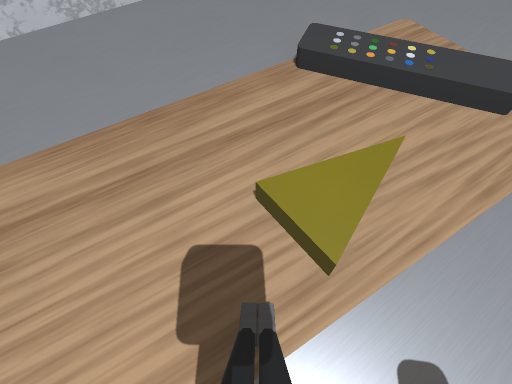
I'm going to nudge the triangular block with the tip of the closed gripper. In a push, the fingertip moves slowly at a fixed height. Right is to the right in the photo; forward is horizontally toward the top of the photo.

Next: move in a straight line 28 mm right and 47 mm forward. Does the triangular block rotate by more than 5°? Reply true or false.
false

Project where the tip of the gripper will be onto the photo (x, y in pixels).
(305, 225)

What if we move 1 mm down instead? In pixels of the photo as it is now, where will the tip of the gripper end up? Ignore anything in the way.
(257, 310)

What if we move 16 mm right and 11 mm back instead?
(291, 334)

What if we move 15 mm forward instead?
(257, 279)
